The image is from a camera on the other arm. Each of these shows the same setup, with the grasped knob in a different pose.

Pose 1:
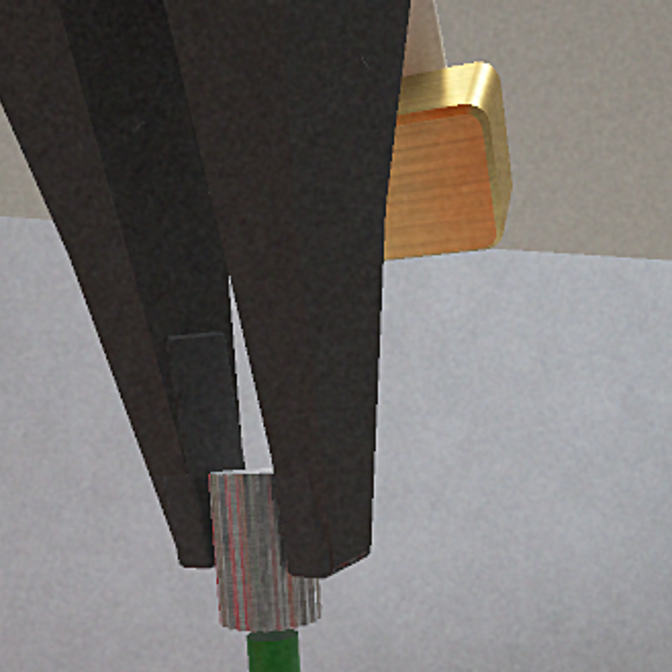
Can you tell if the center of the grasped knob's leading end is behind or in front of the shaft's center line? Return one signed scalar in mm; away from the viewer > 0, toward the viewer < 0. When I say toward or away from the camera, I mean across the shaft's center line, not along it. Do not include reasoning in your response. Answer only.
0

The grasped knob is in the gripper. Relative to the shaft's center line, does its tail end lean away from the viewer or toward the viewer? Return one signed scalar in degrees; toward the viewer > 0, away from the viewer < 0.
0

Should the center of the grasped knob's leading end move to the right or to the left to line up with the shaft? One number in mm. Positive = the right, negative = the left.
0

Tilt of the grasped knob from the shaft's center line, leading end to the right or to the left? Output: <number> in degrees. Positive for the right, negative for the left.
0
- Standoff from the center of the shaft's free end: 2 mm

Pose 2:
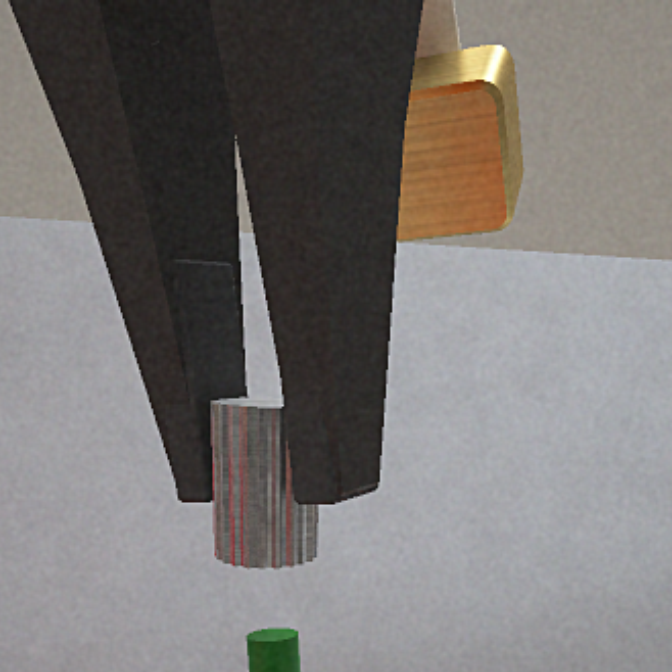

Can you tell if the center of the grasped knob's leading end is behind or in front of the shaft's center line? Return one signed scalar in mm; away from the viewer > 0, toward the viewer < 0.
0

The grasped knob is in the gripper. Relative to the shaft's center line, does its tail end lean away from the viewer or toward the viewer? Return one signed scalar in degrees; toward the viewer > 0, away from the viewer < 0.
7

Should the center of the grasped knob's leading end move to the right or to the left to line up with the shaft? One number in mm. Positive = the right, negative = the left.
0

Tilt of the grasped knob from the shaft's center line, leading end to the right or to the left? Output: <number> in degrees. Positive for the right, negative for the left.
-3
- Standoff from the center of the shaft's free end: 11 mm

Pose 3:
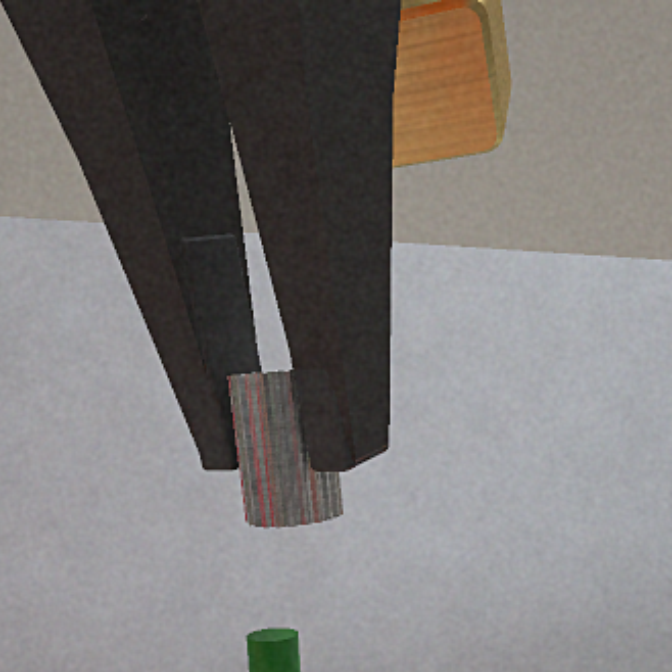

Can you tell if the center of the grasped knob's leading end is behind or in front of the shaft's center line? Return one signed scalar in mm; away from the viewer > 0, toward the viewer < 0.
6

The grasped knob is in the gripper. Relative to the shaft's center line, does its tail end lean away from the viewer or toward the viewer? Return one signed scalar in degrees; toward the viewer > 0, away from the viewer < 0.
4

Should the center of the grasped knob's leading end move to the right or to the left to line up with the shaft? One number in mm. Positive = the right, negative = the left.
-4

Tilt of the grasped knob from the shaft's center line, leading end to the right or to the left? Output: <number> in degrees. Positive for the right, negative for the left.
3
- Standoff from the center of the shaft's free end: 16 mm

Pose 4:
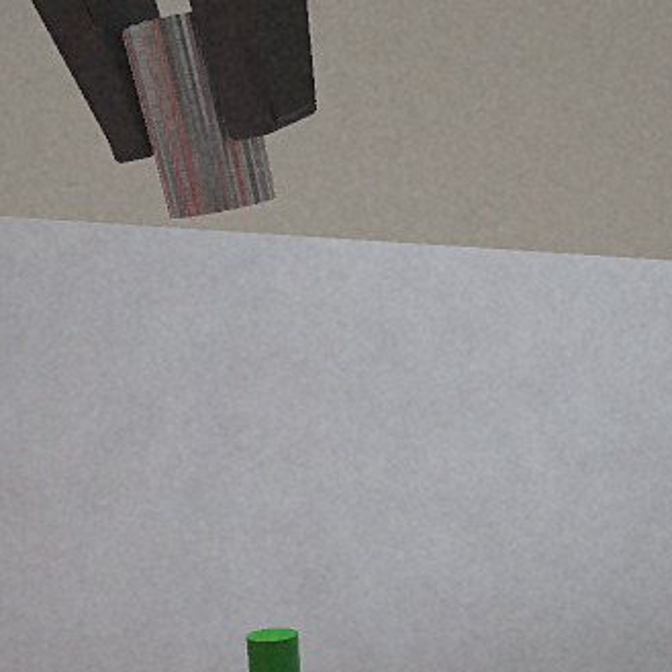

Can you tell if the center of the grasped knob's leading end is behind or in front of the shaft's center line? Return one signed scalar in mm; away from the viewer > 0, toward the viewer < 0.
2

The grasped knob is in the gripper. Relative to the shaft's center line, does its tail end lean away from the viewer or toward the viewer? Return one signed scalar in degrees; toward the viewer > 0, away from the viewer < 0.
18

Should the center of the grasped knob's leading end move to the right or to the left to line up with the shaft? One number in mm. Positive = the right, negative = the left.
3

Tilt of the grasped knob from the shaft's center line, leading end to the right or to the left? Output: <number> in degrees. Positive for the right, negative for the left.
9
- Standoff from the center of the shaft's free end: 58 mm

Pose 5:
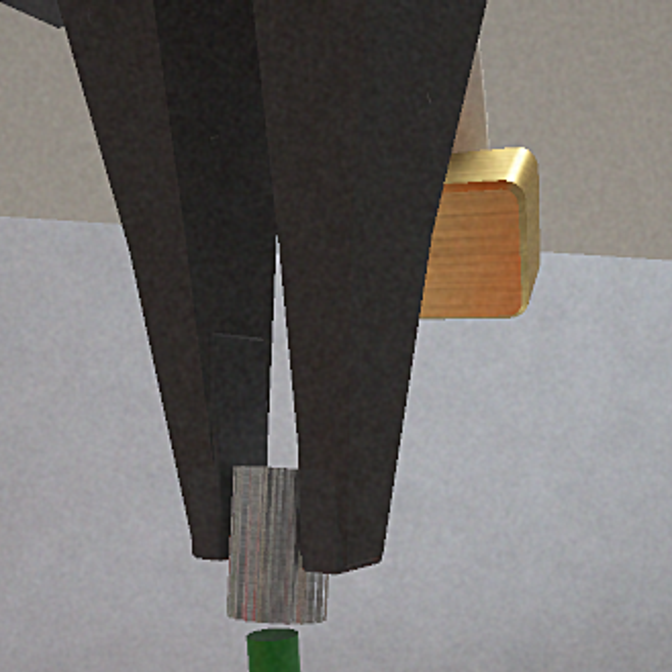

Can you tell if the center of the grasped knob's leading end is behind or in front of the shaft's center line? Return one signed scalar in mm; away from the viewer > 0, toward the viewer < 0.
1

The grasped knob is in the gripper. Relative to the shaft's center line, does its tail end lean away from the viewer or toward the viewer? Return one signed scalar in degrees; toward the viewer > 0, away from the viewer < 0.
-5

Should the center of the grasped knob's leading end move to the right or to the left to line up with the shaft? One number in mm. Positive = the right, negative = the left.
-1

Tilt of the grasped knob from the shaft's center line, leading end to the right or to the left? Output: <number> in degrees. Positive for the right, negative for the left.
-7
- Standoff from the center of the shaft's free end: 2 mm
